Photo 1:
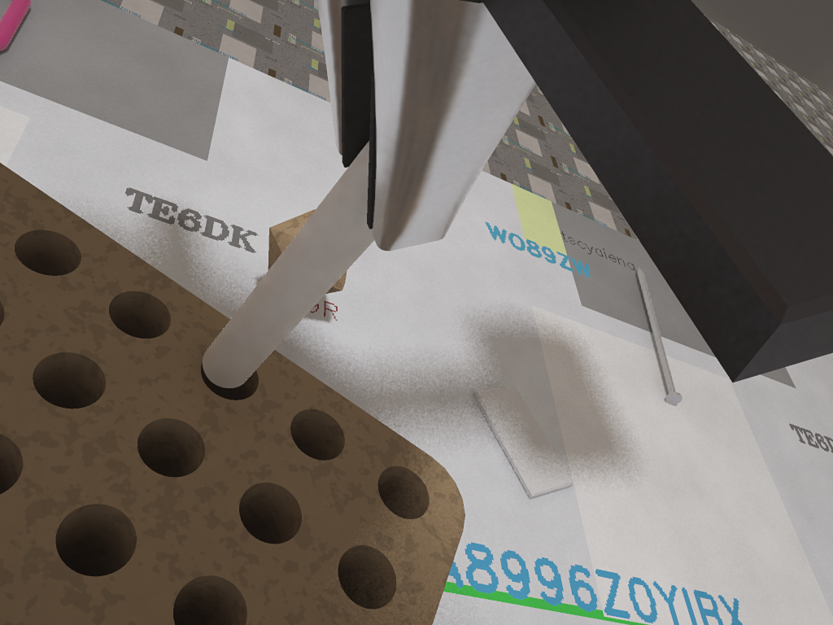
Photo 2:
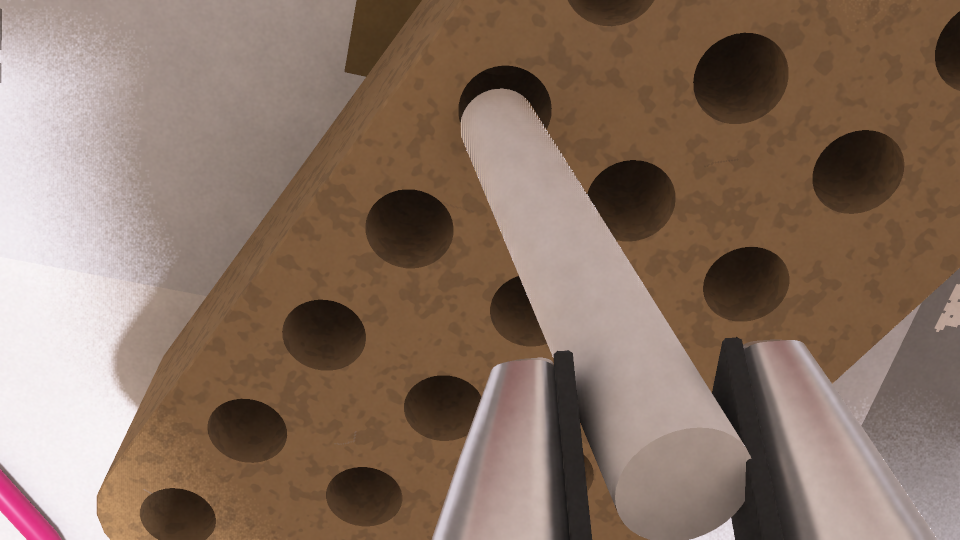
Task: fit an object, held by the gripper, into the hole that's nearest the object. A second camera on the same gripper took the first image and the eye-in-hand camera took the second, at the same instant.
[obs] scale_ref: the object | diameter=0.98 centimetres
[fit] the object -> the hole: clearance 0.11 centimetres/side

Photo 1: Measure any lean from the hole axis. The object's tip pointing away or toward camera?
away
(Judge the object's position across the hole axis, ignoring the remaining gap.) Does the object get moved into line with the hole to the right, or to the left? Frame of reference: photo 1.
right
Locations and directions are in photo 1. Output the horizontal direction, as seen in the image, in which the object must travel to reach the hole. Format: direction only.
right
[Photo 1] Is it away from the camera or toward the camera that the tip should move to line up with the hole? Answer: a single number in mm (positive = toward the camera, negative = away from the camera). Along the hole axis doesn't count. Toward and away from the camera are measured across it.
0.2
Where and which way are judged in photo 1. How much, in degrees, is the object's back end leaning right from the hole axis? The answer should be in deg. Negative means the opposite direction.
5.3
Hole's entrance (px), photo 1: (230, 375)
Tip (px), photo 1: (224, 367)
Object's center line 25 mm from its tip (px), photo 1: (276, 306)
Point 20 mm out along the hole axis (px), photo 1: (267, 313)
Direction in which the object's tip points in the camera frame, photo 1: [-0.54, 0.48, 0.69]
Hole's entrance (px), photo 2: (504, 110)
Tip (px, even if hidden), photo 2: (496, 123)
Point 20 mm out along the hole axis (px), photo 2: (508, 172)
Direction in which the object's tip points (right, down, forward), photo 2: [-0.16, -0.46, 0.87]
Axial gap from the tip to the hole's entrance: 0.9 mm
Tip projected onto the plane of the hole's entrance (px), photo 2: (496, 120)
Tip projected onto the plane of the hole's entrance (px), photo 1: (223, 370)
